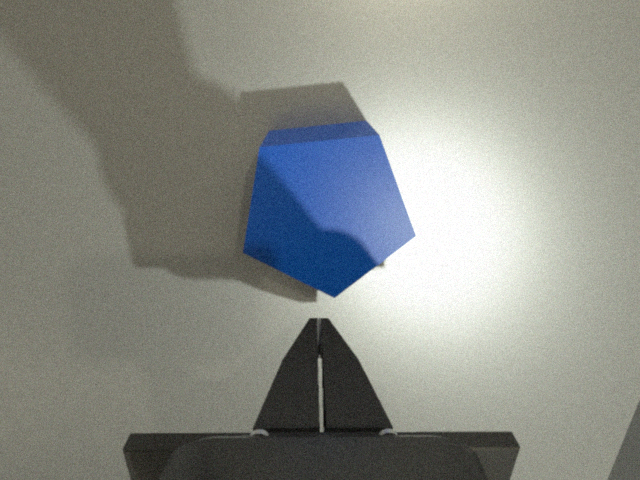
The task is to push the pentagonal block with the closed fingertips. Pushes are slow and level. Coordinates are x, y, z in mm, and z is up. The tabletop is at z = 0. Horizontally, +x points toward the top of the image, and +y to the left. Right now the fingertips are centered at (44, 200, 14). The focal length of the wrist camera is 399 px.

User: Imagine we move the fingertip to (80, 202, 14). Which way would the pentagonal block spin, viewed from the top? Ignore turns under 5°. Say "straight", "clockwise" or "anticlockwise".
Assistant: straight

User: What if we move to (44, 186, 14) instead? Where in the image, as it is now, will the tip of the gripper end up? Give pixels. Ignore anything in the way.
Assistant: (350, 323)

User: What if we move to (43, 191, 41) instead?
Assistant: (343, 368)

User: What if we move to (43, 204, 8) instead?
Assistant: (310, 317)

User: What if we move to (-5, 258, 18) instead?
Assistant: (198, 414)
